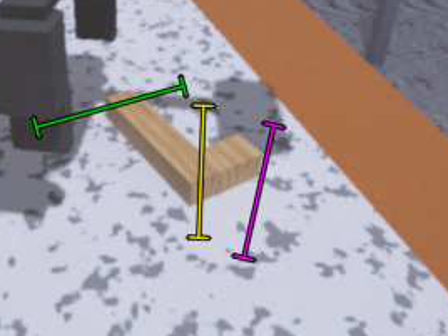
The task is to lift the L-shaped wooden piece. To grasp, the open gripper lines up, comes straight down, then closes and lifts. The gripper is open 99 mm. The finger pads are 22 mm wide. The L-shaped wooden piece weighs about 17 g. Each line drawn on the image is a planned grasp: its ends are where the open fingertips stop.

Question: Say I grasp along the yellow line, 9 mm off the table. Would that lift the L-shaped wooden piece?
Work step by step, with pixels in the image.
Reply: Open fingertips: [198, 237] and [203, 105]
Way in: clear.
The fingers overlap it by 5 mm from their tips.
Width at the pads: 36 mm
Once gripped, the pads press on it about 20° from head-on.
Weight: about 17 g
Center of mass: [173, 145], 23 mm horizontally from the middle of where it's gripped
The pads can hold that.
Answer: Yes
